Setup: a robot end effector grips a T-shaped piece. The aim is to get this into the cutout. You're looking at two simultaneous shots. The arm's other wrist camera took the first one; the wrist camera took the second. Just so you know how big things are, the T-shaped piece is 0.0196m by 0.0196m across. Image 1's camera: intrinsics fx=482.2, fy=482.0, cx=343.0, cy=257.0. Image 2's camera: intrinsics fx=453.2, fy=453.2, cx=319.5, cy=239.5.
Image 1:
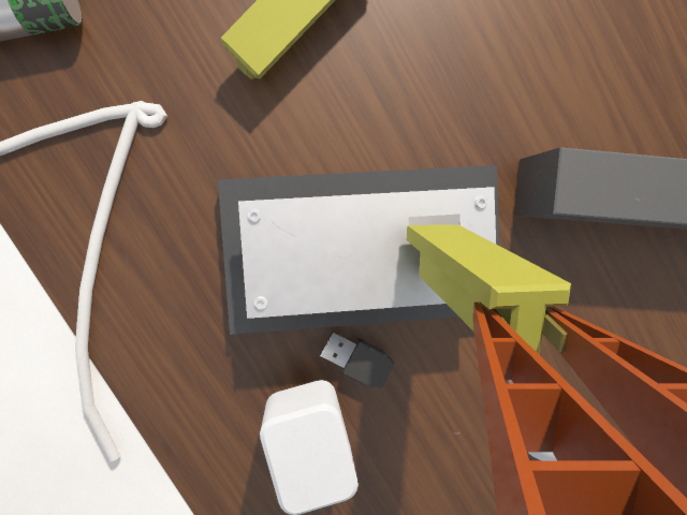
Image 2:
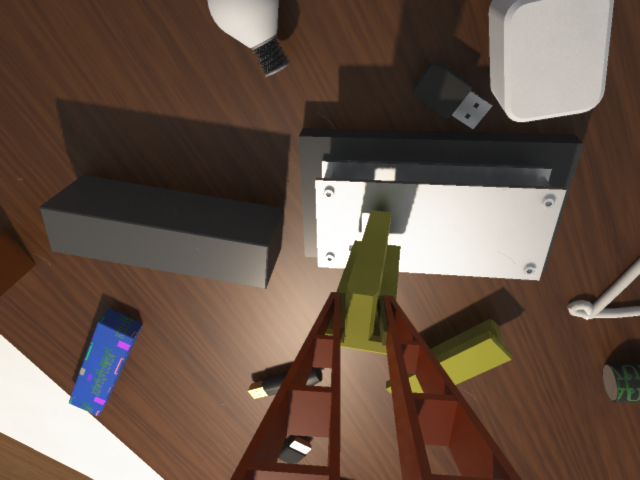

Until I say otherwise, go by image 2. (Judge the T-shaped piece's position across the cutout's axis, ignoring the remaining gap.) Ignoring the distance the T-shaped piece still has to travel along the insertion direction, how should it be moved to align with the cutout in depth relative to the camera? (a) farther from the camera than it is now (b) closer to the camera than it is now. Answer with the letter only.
a

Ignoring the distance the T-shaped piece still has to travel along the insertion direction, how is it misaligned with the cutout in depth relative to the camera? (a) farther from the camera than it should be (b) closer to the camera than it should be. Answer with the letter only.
b

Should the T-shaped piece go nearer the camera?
No

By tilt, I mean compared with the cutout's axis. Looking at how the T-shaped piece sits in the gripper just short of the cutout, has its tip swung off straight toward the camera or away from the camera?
Its tip has swung 11.4° away from the camera.

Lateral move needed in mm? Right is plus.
-3.0 mm

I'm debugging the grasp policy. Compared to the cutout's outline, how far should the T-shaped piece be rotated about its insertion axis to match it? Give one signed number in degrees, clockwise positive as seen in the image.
-3.0°

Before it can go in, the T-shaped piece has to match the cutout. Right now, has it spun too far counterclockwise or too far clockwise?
clockwise

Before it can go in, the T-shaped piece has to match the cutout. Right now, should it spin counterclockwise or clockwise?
counterclockwise

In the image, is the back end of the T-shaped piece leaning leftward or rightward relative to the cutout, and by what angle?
Leftward, 3.4°

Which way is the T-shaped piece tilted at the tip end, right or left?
Right

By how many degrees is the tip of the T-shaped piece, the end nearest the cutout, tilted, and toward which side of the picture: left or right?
3.4° to the right
